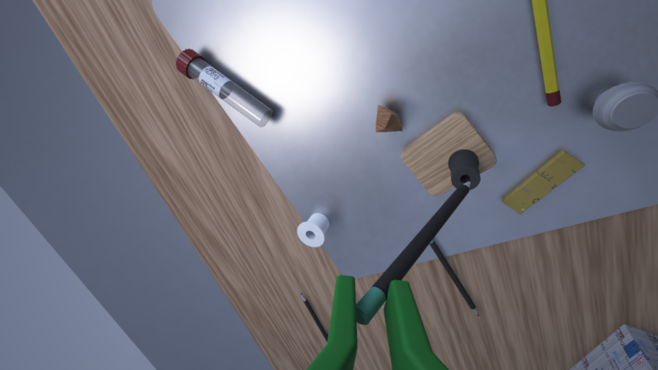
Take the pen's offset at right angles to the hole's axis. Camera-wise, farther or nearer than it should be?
Nearer

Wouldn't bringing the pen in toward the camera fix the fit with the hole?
No

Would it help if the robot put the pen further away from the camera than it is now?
Yes

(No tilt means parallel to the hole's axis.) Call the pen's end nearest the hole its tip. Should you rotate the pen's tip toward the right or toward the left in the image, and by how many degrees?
Toward the left, 17.4°

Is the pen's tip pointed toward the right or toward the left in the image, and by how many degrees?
Toward the right, 17.4°

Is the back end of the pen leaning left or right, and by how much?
Left, 17.4°

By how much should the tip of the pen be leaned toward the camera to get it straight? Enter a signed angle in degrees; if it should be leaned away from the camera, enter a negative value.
7.0°

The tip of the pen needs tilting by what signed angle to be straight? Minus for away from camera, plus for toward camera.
+7.0°

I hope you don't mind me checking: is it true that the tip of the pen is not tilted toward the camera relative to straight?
Yes

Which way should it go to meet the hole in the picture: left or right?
Left

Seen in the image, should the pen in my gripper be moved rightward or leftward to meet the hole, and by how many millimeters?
Leftward, 3 mm

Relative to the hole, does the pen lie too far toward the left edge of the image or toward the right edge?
It lies too far toward the right edge.
